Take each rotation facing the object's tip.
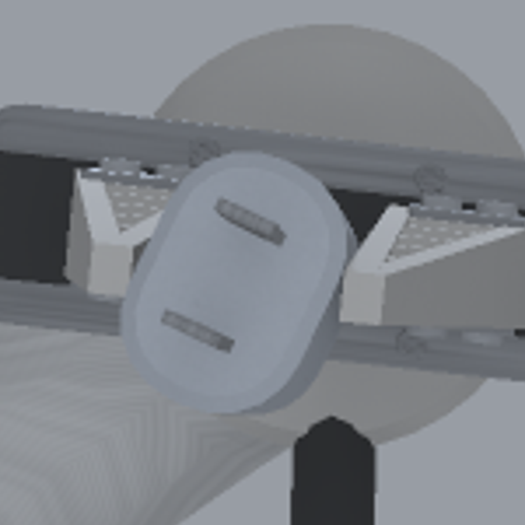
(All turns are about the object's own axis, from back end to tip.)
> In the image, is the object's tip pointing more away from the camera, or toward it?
toward
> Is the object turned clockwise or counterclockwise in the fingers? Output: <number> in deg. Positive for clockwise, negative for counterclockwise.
19
